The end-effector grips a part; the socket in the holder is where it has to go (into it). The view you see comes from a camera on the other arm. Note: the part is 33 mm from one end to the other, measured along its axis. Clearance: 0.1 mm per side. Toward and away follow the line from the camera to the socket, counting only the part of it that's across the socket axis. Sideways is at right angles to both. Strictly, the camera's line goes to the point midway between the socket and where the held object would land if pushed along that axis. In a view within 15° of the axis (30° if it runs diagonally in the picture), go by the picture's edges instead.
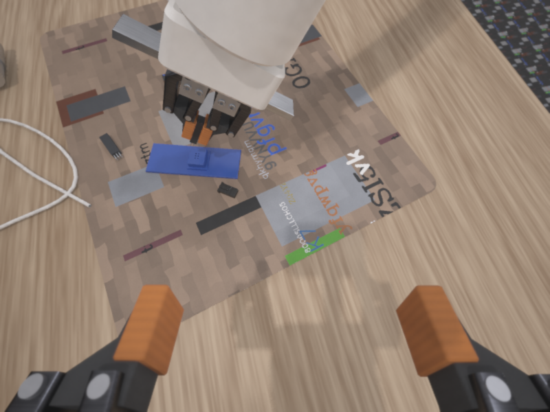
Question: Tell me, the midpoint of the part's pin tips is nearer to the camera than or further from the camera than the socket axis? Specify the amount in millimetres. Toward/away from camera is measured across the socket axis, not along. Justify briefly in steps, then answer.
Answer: Tip at [192, 143], socket at [196, 155]
Gap along the axis ≈ 13.6 mm
Pushed straight in, it lands at [196, 151]
Its miss has a component of 3.9 px further from the camera
Scale that way ≈ 0.87 px/mm
Offset = 3.9 / 0.87 = 4.5 mm
=> Further, 4.5 mm

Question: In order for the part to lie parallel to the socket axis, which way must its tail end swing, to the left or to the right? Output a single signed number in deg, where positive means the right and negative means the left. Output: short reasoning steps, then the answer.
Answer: Tip at [192, 143]
30 mm back along its center line: [200, 121]
If it were straight, that would be at [181, 122]
The difference has a component of 17.4 px to the right
At about 1.21 px/mm, that's 17.4 / 1.21 = 14.4 mm
Its tail end leans asin(14.4 / 30) = 29° that way, so its tip points to the left
=> -29

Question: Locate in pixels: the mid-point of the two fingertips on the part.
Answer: [195, 134]

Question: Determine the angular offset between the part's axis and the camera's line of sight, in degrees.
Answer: 42°

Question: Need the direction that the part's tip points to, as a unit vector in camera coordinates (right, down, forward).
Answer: [-0.49, 0.44, 0.76]
